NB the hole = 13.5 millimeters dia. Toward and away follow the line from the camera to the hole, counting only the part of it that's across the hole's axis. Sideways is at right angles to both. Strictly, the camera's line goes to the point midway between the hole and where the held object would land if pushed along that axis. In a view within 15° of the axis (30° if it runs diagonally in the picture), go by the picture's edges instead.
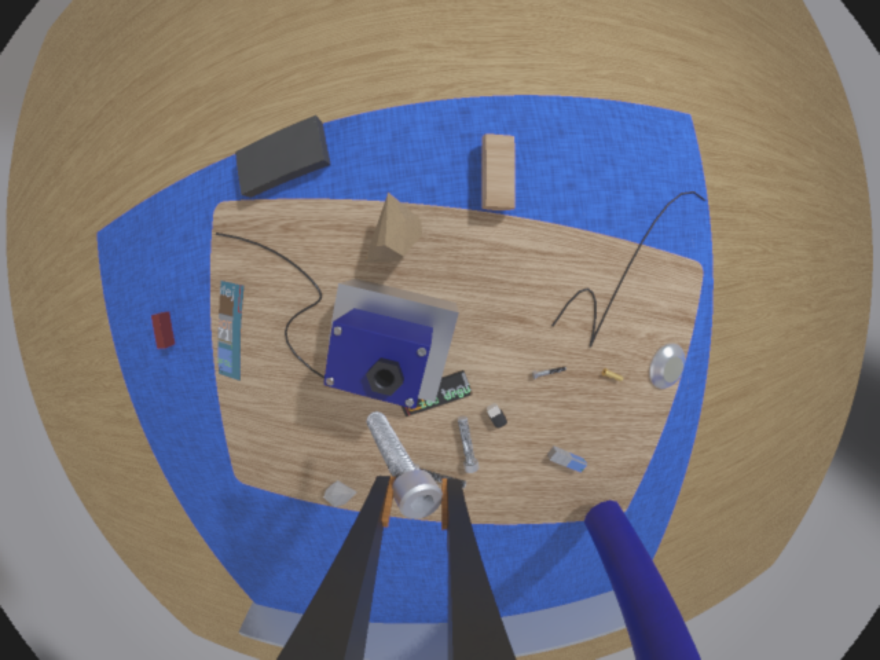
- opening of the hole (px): (384, 379)
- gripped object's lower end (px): (375, 420)
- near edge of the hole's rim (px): (387, 371)
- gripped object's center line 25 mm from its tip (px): (386, 441)
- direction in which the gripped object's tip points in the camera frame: [-0.40, -0.20, 0.89]
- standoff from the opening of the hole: 44.9 mm

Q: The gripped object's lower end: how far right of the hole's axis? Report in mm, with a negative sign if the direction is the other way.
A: 5.2

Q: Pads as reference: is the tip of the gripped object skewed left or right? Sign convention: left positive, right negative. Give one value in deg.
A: 24

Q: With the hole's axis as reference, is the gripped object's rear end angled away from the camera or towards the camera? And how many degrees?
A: 11° towards

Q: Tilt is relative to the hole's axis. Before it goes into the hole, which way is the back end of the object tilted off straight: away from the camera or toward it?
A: The back end is tilted 11° toward the camera.

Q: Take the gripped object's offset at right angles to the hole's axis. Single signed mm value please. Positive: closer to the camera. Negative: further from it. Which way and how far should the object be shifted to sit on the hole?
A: 7.2
